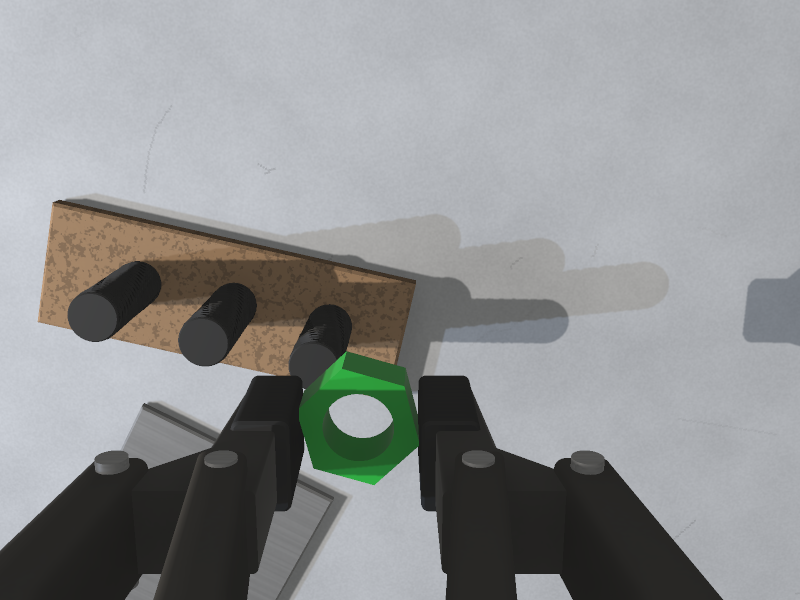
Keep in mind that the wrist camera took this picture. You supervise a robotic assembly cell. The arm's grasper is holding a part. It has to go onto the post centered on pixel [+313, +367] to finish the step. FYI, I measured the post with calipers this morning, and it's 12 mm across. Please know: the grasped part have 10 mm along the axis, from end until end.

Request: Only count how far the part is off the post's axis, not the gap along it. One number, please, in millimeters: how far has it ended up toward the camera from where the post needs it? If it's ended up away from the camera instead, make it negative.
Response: +7.7 mm
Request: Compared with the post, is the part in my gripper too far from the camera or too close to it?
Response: It's too close to the camera.
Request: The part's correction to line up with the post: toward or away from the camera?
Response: Away
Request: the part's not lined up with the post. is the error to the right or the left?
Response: to the right
